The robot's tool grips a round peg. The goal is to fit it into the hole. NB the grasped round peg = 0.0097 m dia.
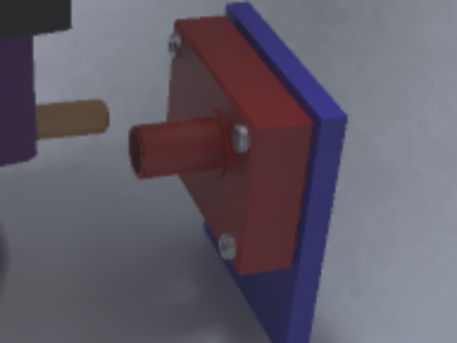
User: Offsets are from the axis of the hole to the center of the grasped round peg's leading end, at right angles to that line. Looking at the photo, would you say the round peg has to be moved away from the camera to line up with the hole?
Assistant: No

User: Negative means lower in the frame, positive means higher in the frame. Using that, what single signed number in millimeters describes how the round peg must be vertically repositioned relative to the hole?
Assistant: -10.6 mm

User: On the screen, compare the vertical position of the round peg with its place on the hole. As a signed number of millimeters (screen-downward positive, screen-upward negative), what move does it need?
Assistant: +10.6 mm
